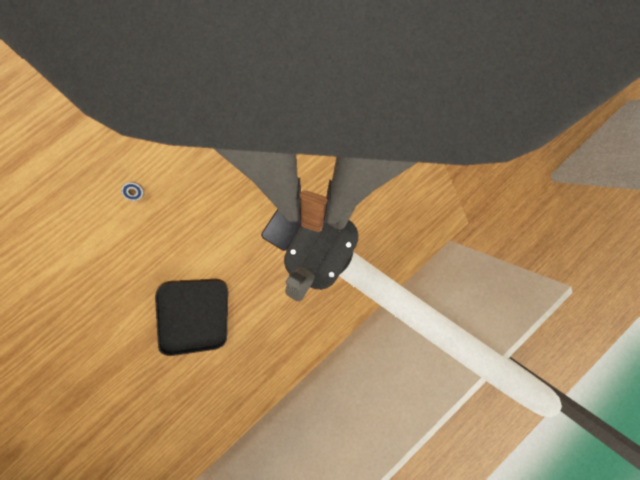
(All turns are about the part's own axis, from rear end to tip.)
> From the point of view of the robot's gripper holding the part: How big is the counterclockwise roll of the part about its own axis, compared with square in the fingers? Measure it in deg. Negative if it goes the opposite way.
-15

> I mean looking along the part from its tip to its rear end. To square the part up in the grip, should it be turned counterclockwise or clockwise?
clockwise

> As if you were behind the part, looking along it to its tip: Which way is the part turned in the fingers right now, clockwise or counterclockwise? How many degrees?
clockwise, 15°
